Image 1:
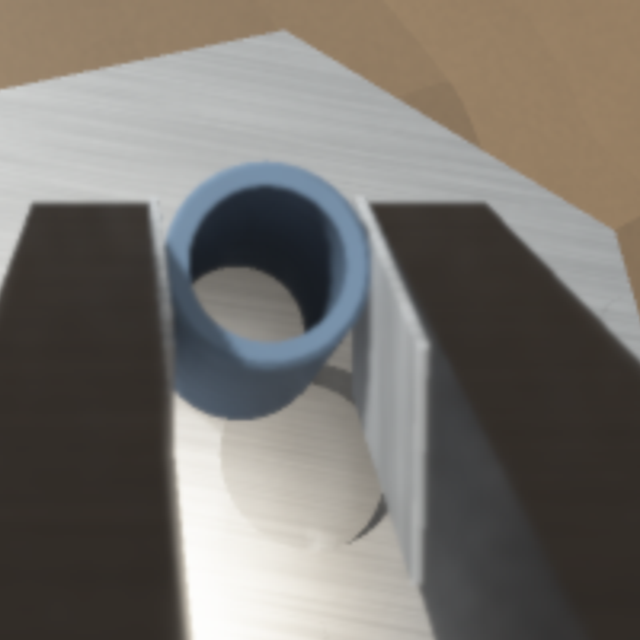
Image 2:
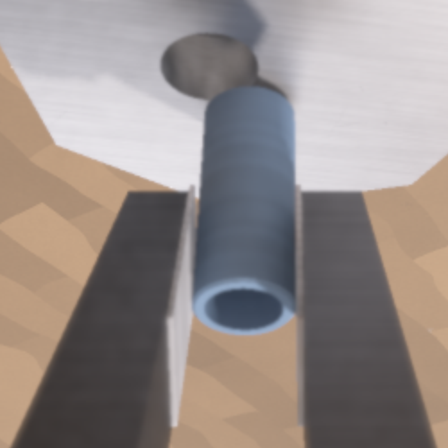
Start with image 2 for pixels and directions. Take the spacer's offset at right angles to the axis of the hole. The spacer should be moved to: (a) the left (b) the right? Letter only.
a
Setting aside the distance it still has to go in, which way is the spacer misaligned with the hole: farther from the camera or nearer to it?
Farther
